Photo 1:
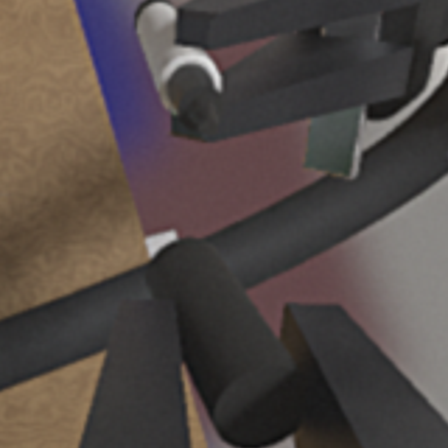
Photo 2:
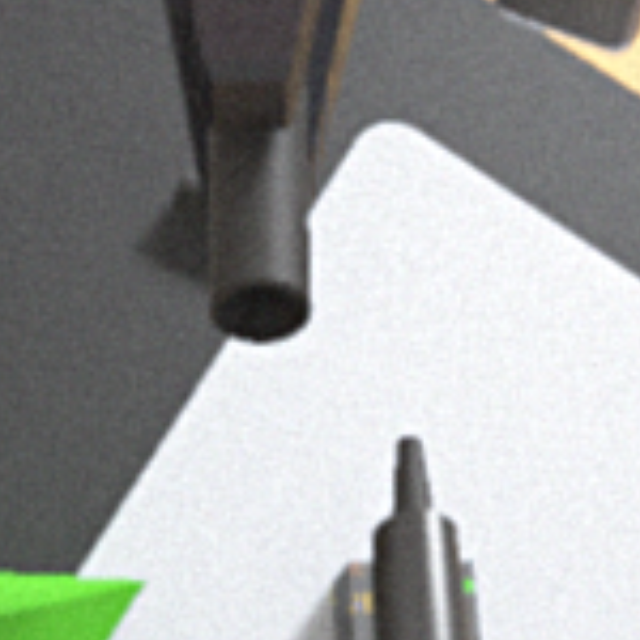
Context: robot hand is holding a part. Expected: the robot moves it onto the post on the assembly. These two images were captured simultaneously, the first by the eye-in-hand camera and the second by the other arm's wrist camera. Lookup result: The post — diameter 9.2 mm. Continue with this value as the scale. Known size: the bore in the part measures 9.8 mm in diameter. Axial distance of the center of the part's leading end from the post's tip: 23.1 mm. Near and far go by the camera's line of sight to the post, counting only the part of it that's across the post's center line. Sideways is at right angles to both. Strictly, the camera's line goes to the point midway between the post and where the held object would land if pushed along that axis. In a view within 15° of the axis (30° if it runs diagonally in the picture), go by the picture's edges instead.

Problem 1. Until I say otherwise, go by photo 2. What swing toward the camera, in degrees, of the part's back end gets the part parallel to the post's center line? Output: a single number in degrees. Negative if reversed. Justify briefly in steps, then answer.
Leading end at (260, 315)
20 mm back along its center line: (258, 165)
If it were straight, that would be at (261, 186)
The difference has a component of 22.5 px toward the camera
At about 7.44 px/mm, that's 22.5 / 7.44 = 3.0 mm
Its back end leans asin(3.0 / 20) = 9° that way, so its leading end points away from the camera
Final answer: -9
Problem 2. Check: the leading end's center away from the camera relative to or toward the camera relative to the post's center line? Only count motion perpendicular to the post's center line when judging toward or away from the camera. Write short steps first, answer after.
Photo 2: leading end at (260, 315), post at (408, 443)
Photo 1: leading end at (183, 272), post at (210, 127)
Let g be the gap along the axis, d the offset away from photo 2's camera, and s the offset to the right in photo 2
s ≈ -15.1 mm
In photo 2 it looks 15.3 mm out along the axis: 0.78 g - 0.63 d - 0.05 s = 15.3
In photo 1 it looks -13.0 mm across the axis (right is positive): -0.83 d + 0.55 s = -13.0
Solving: g = 23.2 mm, d = 5.7 mm
Final answer: Away
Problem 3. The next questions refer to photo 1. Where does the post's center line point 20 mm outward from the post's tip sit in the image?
(231, 168)
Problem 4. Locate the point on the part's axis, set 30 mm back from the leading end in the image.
(253, 391)
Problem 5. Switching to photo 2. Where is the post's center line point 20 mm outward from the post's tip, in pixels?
(399, 291)
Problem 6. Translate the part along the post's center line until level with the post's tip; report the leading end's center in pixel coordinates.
(260, 484)
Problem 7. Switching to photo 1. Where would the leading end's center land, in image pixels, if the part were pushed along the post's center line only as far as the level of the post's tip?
(167, 212)
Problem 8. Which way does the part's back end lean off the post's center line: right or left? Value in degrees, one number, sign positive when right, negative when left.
8
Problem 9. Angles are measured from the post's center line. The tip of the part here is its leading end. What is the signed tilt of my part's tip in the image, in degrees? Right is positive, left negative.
-8°
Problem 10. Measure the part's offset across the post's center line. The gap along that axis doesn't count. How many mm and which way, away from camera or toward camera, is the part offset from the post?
11.2 mm away from the camera.
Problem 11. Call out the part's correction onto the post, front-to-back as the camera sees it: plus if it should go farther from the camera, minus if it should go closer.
-11.2 mm
